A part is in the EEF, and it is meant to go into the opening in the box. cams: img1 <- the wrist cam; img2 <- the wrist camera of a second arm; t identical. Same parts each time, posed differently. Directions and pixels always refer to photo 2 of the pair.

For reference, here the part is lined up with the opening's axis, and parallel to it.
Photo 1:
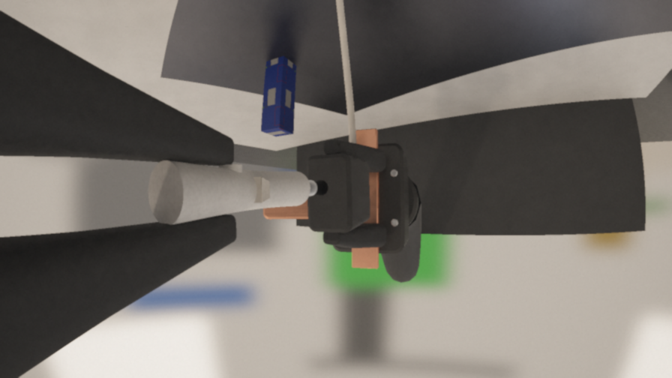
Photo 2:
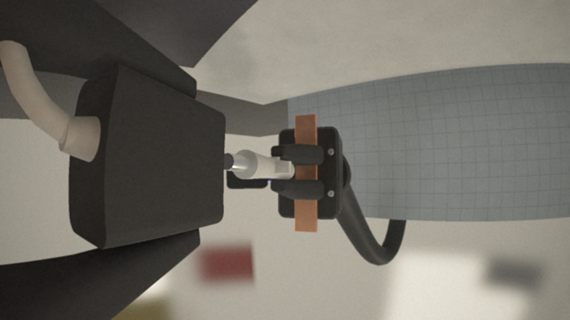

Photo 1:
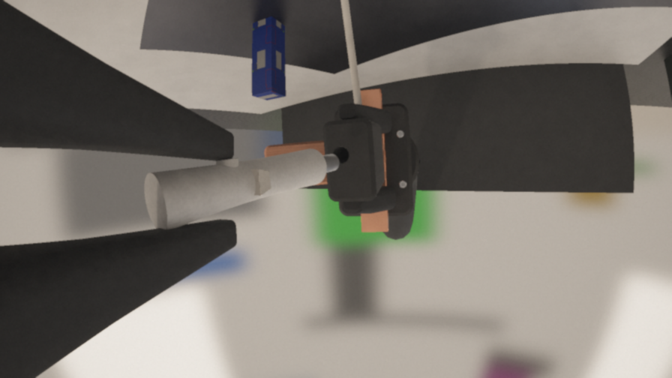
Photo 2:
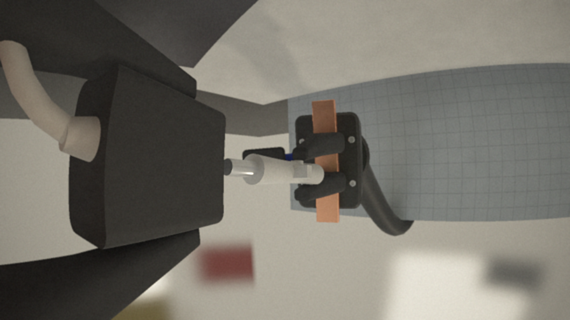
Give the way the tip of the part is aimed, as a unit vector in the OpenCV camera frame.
[-0.56, -0.10, -0.82]
